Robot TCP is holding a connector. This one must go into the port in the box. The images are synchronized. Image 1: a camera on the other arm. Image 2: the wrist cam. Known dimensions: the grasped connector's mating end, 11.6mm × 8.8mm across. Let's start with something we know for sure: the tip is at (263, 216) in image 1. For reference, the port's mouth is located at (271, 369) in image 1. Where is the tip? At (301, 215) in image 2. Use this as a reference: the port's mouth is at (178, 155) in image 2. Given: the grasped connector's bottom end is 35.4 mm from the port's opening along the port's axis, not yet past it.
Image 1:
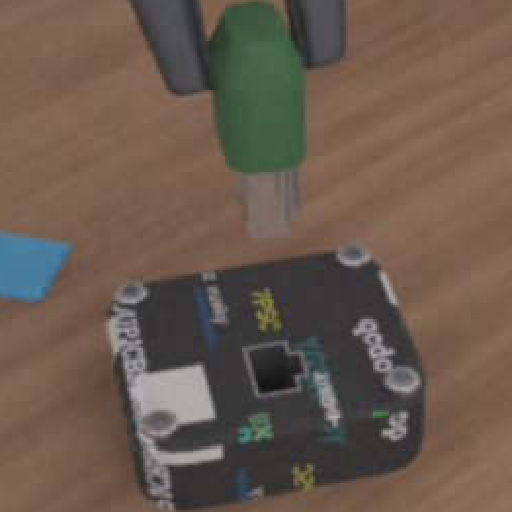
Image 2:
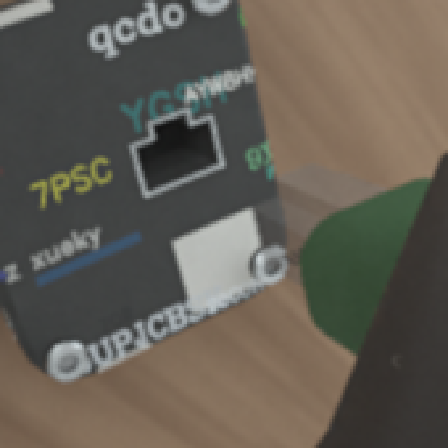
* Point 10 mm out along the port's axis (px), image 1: (269, 328)
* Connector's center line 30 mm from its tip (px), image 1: (255, 57)
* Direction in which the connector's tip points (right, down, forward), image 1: [0.03, 0.67, 0.74]
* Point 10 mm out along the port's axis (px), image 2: (206, 169)
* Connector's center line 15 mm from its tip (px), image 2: (380, 255)
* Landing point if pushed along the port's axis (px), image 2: (179, 155)
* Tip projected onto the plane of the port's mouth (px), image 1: (271, 369)

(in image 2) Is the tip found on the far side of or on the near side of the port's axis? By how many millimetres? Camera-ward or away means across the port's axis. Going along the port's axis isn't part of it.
Far side, 0.1 mm

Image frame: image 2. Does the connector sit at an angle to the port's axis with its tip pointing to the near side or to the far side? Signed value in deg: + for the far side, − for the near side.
0
